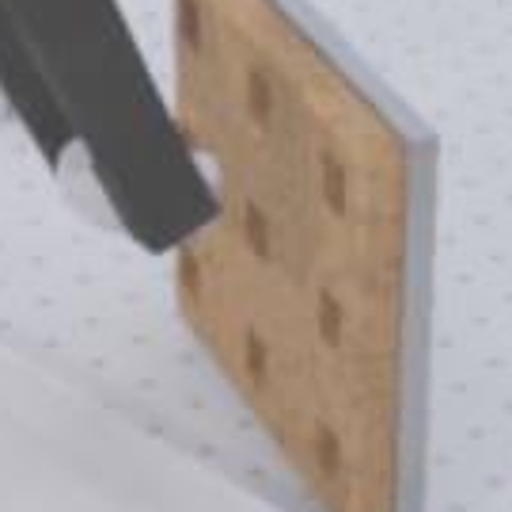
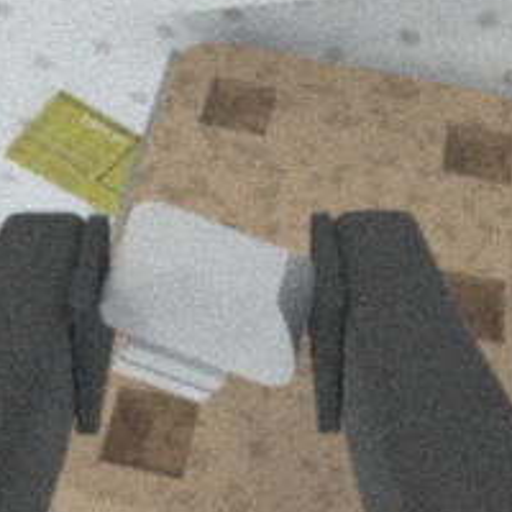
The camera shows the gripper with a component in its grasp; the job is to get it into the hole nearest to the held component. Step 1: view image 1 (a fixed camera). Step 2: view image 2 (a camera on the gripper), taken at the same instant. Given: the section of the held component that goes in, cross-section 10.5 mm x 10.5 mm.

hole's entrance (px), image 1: (333, 183)
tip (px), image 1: (211, 193)
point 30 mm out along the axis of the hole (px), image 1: (180, 208)
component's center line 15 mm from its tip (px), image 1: (130, 182)
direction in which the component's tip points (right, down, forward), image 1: [0.95, 0.13, 0.27]
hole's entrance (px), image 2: (150, 431)
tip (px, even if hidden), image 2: (171, 343)
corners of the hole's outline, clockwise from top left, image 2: (119, 384), (201, 402), (182, 479), (97, 461)
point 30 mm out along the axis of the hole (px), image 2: (155, 299)
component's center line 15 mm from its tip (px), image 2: (204, 301)
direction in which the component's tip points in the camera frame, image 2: [-0.27, 0.44, 0.86]
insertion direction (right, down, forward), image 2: [-0.07, 0.66, 0.74]
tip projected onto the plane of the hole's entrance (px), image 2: (165, 440)
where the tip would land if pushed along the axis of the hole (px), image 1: (329, 174)

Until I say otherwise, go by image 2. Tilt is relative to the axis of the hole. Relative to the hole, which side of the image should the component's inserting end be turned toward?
Right

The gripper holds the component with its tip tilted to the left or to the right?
The tip is tilted to the left.

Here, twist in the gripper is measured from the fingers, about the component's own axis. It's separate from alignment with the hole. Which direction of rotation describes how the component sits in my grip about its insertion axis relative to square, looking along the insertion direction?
Clockwise

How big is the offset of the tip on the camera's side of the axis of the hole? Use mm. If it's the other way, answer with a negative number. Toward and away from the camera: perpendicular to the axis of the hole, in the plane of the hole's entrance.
1.2

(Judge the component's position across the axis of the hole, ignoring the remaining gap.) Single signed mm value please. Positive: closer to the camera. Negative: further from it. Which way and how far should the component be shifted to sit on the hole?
-1.2

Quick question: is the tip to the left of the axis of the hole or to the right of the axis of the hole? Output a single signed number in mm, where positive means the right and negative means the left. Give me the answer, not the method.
2.0

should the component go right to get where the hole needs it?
no

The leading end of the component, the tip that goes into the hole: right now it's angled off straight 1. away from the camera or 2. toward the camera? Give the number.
1
